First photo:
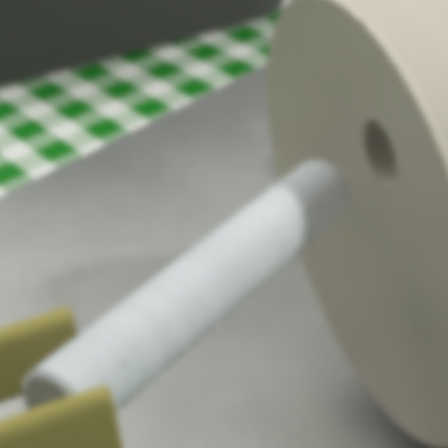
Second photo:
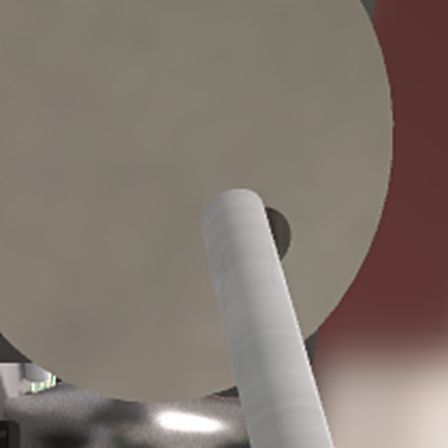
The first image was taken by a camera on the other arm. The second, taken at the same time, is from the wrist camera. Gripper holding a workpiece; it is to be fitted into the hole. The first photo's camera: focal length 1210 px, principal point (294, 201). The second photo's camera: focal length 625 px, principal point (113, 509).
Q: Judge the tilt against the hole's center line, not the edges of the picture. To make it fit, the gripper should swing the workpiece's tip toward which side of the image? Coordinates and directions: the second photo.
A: Right

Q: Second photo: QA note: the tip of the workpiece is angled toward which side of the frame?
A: Left

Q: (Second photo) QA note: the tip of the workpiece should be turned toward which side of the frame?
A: Right

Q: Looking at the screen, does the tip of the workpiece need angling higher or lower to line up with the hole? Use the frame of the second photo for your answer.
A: Lower

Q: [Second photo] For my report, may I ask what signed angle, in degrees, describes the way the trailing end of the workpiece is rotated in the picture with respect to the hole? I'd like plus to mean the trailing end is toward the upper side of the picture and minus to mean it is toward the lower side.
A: -34°

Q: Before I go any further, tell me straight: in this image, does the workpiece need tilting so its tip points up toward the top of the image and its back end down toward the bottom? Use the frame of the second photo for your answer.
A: No

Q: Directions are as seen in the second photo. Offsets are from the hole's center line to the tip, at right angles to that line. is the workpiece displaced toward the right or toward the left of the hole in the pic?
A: toward the left

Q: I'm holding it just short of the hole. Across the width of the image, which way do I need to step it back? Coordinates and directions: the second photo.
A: To the right.

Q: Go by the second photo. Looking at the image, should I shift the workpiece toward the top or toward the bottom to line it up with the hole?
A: Shift it toward the bottom of the image.

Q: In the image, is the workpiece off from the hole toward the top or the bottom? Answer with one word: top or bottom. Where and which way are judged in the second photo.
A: top

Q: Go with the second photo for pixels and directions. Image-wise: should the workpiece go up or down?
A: Down
